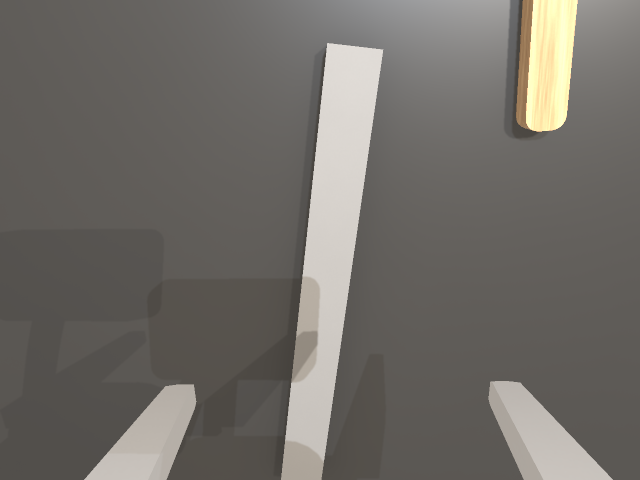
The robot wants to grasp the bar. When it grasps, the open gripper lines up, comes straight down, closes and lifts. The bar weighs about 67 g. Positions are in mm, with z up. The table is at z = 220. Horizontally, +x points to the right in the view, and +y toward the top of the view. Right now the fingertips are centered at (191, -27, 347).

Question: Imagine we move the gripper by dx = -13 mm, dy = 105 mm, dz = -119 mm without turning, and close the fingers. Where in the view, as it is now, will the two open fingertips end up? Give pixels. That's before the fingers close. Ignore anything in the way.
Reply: (218, 15) and (401, 7)

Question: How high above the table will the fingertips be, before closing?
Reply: 8 mm

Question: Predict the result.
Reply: The fingers miss it, and close on air.

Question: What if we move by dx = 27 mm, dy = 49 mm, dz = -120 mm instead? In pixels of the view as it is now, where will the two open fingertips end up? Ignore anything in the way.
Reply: (313, 145) and (481, 140)

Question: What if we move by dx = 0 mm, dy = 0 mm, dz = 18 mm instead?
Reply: (174, 442) and (513, 440)
